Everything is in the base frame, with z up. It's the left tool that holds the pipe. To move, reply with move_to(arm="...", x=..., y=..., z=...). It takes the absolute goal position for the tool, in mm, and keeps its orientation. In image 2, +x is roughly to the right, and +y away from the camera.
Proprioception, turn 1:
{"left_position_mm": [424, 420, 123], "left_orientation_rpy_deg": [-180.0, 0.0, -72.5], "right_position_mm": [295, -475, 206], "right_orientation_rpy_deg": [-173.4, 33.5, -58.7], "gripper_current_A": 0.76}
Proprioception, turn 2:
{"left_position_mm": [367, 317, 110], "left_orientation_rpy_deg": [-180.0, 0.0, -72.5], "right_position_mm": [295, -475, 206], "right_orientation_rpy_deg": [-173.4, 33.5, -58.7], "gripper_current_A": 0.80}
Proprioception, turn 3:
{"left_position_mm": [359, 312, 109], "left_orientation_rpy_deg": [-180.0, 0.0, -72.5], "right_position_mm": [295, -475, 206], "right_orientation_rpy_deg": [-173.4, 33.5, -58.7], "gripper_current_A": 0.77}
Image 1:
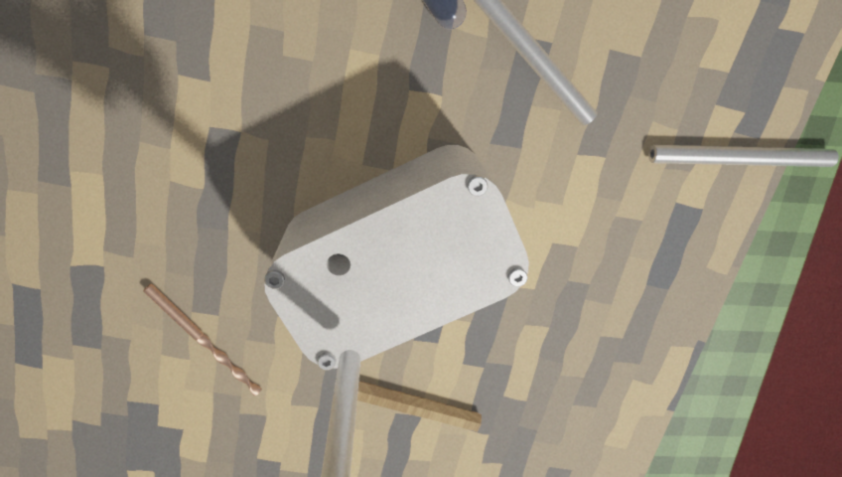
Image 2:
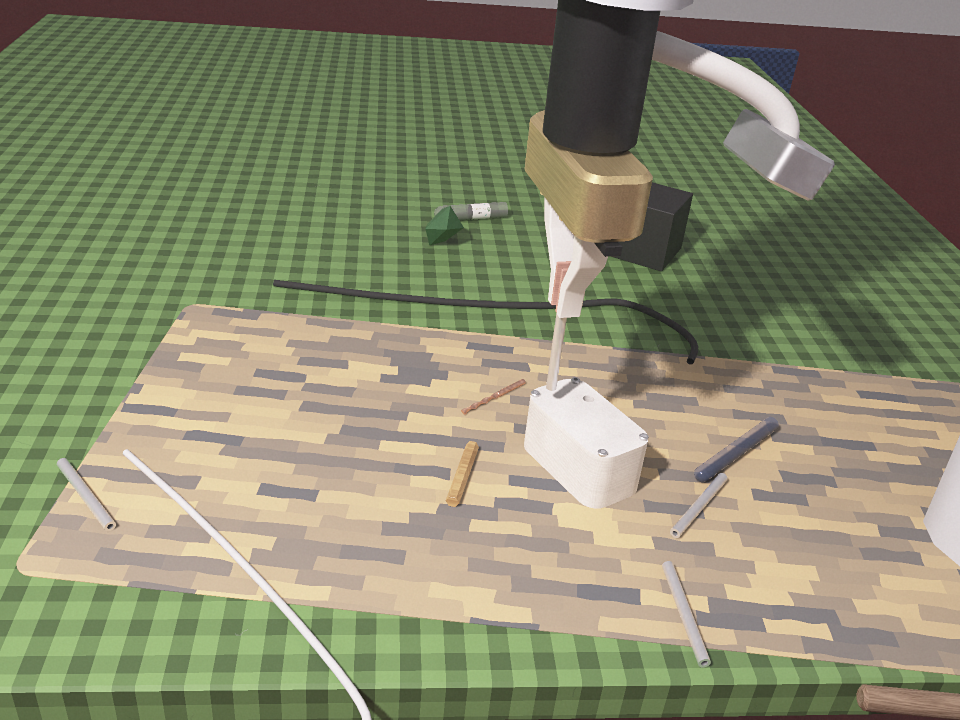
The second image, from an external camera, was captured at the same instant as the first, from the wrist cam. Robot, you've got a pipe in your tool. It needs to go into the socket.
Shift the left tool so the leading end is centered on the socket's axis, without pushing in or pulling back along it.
move_to(arm="left", x=384, y=320, z=109)
